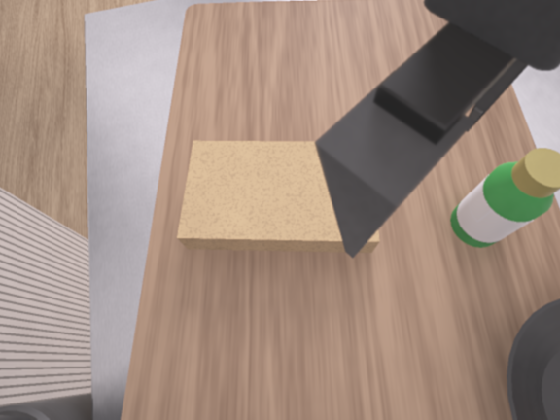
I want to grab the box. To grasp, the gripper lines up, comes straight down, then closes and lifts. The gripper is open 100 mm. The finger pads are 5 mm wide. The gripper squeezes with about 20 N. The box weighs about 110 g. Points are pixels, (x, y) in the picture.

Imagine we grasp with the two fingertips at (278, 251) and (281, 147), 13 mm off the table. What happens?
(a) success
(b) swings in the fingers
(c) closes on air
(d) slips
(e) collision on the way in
a
